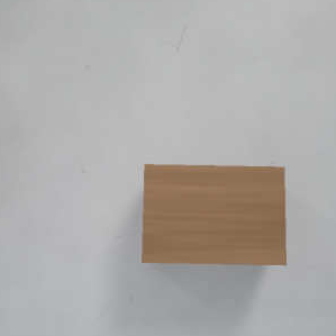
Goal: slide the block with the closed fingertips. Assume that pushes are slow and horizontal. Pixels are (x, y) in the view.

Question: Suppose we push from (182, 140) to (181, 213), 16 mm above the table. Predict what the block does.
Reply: It slides, and turns counterclockwise by about 30° (seen from above).
